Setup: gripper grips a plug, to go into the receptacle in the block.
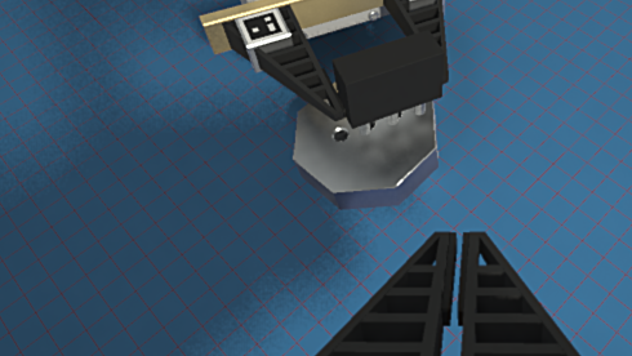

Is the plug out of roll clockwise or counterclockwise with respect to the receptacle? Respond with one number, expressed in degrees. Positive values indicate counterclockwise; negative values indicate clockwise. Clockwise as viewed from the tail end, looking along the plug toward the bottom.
1
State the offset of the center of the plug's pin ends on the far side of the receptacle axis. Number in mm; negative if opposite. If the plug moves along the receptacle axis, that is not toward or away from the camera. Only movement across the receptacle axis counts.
-5
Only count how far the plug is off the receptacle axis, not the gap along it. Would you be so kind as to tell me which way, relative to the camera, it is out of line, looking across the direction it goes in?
Toward the camera
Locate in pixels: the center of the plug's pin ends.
[392, 120]
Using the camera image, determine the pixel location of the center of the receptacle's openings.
[368, 123]
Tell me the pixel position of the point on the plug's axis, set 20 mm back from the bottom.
[390, 86]
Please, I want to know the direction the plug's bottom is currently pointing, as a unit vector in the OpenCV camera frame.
[-0.06, 0.57, 0.82]
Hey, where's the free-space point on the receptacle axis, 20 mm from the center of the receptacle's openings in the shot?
[359, 92]
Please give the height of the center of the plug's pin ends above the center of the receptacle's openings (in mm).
4
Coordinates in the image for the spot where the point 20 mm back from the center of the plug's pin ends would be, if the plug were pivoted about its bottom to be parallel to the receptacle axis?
[385, 88]
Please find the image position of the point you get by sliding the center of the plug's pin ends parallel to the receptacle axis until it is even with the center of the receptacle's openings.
[393, 127]
